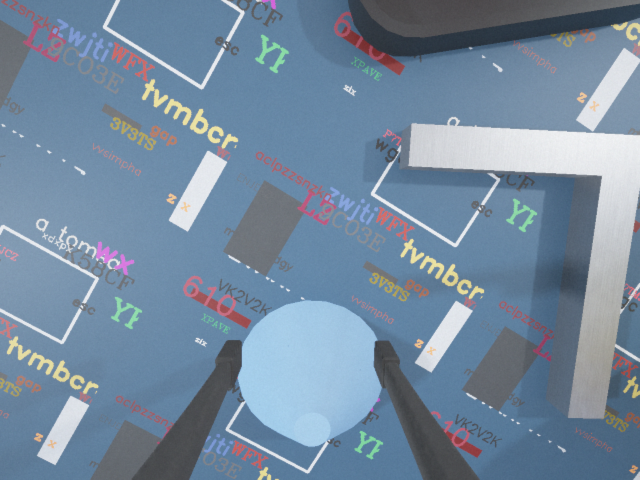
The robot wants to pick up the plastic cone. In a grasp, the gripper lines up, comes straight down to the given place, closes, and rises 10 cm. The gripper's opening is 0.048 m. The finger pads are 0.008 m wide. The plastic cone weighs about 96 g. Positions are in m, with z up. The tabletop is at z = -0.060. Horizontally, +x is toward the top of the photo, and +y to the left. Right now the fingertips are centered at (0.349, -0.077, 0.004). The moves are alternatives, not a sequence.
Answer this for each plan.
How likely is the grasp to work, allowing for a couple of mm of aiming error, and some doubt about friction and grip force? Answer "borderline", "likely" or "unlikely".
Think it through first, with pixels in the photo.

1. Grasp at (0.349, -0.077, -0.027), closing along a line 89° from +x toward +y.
Open fingertips: (255, 322) and (361, 323)
Their height above the table: 0.033 m
Way in: clear.
Between the pads: nothing. They close 0.019 m to the side of it.
Answer: unlikely

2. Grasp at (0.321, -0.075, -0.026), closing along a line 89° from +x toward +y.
Open fingertips: (253, 381) and (357, 381)
Their height above the table: 0.034 m
Way in: clear.
The fingers overlap it by 0.011 m from their tips.
They meet a corner or a slope.
That's too steep for friction to hold.
Answer: unlikely
